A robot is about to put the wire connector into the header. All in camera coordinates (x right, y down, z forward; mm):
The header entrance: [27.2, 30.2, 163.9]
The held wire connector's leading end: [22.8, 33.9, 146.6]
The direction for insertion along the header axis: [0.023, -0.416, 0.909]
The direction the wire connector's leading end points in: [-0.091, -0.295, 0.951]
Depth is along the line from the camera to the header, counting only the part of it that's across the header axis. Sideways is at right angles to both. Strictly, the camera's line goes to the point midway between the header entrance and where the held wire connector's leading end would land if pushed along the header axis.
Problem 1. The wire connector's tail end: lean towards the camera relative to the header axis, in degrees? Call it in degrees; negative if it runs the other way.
6
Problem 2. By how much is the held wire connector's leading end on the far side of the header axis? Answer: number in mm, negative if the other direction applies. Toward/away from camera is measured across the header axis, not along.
-4.7
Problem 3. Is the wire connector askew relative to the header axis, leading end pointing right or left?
Left
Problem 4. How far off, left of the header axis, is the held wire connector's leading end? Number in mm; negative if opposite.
3.0
